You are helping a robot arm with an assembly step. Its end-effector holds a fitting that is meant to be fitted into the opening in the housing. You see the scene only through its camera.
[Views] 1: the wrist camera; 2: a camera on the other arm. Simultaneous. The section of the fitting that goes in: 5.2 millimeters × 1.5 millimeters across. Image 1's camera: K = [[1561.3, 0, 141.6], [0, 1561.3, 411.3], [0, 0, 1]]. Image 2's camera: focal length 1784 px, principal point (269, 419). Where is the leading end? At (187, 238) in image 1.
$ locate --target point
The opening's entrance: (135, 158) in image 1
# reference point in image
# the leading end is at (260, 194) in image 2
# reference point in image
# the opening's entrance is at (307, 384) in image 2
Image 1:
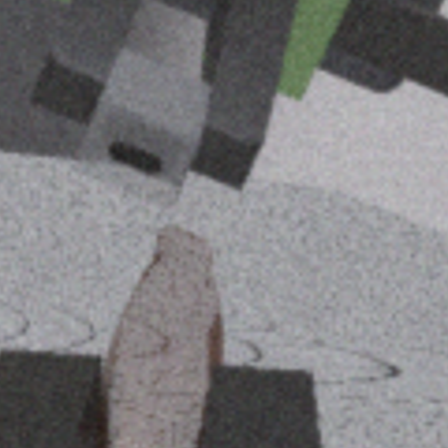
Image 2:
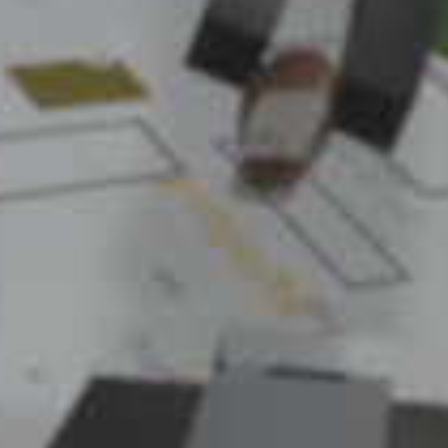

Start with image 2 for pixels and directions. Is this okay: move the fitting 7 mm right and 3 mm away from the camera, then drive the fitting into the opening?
Yes. It's already straight, so go ahead.
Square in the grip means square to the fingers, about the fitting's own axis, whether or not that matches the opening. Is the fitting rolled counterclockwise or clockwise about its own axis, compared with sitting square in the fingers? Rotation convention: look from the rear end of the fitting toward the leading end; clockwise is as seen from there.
clockwise
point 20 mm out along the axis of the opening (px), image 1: (114, 226)
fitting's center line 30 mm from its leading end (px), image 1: (156, 399)
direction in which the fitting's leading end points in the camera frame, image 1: [0.10, -0.49, 0.87]
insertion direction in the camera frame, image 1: [0.09, -0.46, 0.88]
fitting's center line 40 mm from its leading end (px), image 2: (301, 72)
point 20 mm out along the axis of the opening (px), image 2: (329, 275)
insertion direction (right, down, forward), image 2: [-0.10, 0.44, -0.89]
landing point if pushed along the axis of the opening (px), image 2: (217, 322)
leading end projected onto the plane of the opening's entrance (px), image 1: (204, 147)
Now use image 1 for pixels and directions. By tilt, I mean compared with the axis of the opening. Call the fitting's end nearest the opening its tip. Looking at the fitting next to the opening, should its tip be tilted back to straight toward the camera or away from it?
Its tip should be tilted back away from the camera.
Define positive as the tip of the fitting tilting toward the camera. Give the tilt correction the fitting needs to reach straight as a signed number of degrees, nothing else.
-1.5
